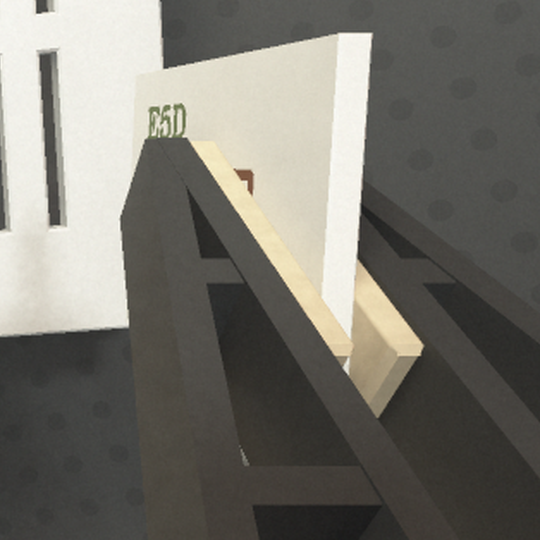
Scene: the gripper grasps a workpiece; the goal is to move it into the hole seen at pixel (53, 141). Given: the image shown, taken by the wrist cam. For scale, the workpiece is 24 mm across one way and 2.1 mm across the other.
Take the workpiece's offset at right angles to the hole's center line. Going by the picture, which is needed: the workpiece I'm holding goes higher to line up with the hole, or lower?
higher

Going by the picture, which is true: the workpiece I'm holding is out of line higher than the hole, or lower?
lower

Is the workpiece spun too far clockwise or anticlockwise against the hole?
clockwise

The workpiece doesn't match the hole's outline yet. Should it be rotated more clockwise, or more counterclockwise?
It should be rotated more counterclockwise.
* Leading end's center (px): (140, 200)
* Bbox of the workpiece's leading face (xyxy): [124, 75, 156, 321]
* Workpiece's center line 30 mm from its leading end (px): (326, 221)

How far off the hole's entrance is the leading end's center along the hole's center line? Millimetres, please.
Can't tell exactly when looking along the axis: probably 28 to 43 mm. A look from the side would help.
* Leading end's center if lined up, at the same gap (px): (150, 139)
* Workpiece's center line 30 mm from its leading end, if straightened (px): (287, 226)
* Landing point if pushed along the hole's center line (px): (47, 183)
